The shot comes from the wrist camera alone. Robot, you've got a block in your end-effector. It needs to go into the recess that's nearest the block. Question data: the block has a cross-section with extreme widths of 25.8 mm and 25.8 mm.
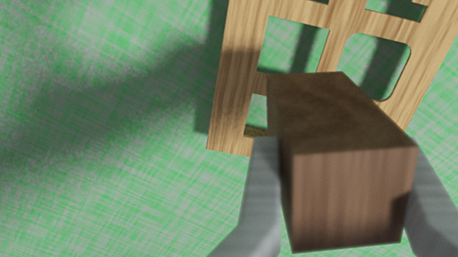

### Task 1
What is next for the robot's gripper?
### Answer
Swing the block's back end 8.1° to the left and 7.2° away from the viewer, pivoting on its tip. Roll it 13.4° clockwise, as seen from its back end. Shift the block 1.9 mm to the left and 3.1 mm toward the viewer. Then slide it straight in.
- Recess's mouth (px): [291, 52]
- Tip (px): [303, 108]
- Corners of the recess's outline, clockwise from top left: [268, 15], [330, 29], [312, 84], [255, 72]
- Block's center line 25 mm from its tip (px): [320, 142]
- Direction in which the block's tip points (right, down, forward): [-0.12, -0.44, 0.89]
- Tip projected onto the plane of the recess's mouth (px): [296, 57]
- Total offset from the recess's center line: 3.7 mm
